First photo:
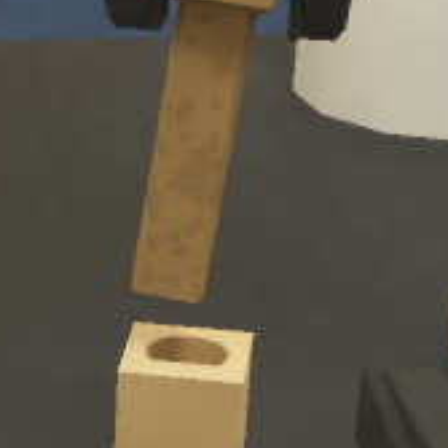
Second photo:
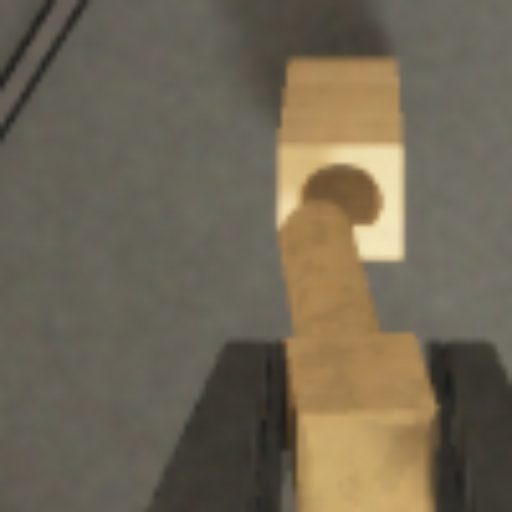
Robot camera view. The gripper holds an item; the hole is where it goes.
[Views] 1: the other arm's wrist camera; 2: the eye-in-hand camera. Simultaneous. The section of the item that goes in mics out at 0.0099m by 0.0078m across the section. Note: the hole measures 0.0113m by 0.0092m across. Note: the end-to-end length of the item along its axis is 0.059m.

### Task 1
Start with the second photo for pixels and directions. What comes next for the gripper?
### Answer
Tilt the item's back end 6° to the left, pivoting on its leading end. Move the item 3.1 mm to the right and 1.0 mm nearer to the camera. Then slide it straight in.
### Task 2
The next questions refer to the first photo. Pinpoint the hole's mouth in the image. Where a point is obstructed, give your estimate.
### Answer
[187, 351]
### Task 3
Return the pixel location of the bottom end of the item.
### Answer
[167, 289]
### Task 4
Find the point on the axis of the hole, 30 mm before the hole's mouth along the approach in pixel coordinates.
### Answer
[200, 142]
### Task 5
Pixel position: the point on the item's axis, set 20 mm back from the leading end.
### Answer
[192, 150]
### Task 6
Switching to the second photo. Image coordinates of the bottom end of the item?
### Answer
[316, 236]
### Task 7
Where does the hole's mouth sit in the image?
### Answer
[340, 203]
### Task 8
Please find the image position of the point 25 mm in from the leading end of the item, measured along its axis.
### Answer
[334, 322]
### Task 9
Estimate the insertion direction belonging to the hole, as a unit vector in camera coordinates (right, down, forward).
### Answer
[0.00, -0.47, 0.88]
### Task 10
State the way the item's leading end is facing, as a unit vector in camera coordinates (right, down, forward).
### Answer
[-0.11, -0.47, 0.88]
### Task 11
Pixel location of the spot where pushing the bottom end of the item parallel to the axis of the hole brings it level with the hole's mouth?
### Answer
[318, 209]
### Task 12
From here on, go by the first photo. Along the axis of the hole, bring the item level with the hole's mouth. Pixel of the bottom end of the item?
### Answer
[163, 352]
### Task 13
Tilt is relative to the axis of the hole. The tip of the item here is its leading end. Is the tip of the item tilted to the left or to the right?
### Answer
The tip is tilted to the left.
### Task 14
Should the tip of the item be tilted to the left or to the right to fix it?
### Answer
The tip should be tilted to the right.
